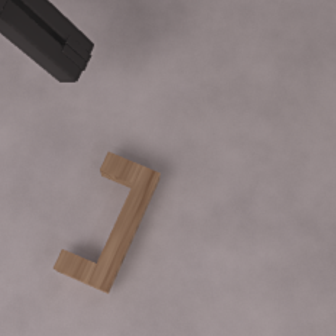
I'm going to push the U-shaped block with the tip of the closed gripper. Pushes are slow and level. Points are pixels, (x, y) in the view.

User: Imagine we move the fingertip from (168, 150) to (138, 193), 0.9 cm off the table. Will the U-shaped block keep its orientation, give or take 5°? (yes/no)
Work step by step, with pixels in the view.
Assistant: In the view, it goes mostly down.
The center of mass is at (115, 225).
The push's line passes through the center of mass.
Pushing down, through the center of mass, slides it with almost no turn.
Answer: yes
